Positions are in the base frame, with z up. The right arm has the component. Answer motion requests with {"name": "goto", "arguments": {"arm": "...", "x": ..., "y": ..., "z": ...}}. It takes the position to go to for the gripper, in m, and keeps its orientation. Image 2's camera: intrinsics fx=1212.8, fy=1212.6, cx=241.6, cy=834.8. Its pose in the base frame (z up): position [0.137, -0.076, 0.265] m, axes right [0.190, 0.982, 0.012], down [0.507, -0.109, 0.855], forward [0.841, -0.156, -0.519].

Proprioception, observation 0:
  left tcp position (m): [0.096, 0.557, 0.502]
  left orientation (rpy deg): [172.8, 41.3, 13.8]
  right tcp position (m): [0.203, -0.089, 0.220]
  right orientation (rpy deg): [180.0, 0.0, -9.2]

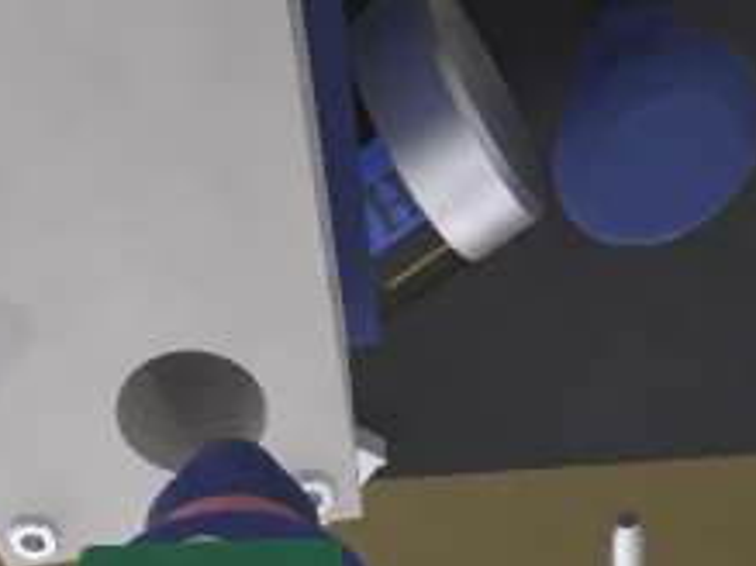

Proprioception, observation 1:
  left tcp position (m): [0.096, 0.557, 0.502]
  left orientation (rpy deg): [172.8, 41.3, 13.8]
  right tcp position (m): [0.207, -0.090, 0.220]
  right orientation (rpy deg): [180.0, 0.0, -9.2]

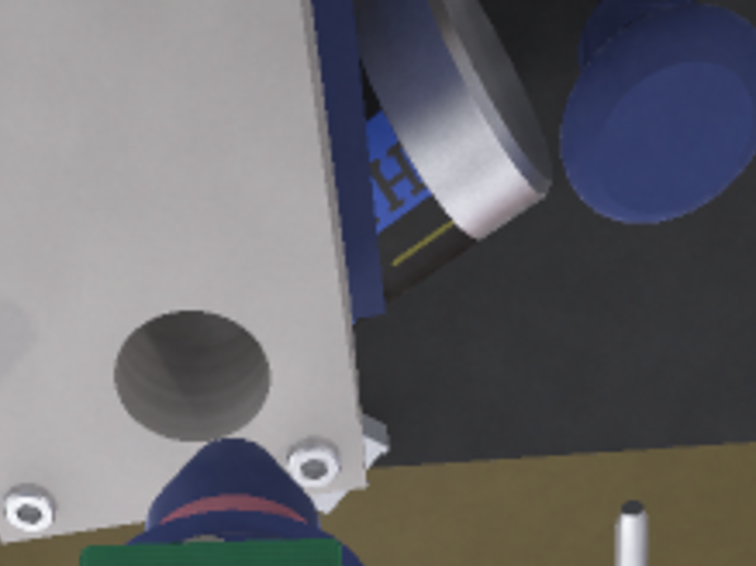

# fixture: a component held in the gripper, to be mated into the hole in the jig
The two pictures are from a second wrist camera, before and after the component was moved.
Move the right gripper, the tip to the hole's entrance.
{"name": "goto", "arguments": {"arm": "right", "x": 0.218, "y": -0.096, "z": 0.193}}
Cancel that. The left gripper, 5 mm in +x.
{"name": "goto", "arguments": {"arm": "left", "x": 0.101, "y": 0.557, "z": 0.502}}
